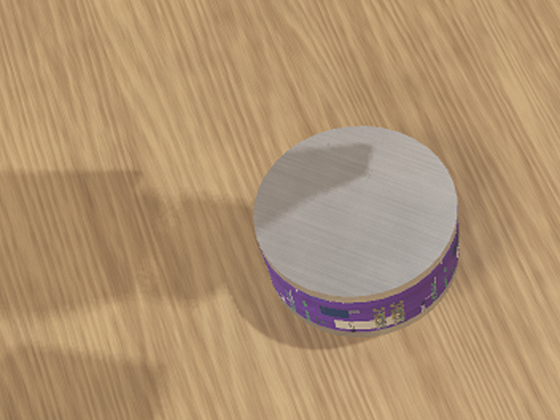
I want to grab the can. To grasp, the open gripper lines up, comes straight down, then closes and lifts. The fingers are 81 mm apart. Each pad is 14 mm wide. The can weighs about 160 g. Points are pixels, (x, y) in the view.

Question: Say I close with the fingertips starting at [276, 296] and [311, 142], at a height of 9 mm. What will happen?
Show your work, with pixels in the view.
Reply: Way in: a finger hits the can at [280, 266].
Answer: A finger hits the can on the way in.
